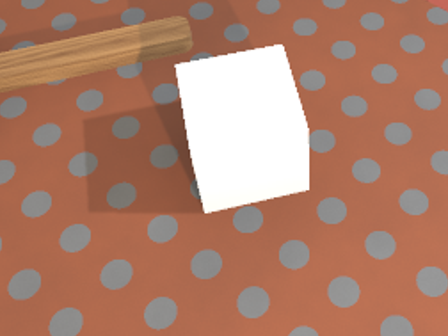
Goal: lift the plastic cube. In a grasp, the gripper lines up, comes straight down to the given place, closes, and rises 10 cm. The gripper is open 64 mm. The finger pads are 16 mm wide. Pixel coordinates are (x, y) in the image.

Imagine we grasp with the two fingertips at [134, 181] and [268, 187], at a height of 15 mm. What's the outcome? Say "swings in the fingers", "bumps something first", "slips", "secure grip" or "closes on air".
bumps something first
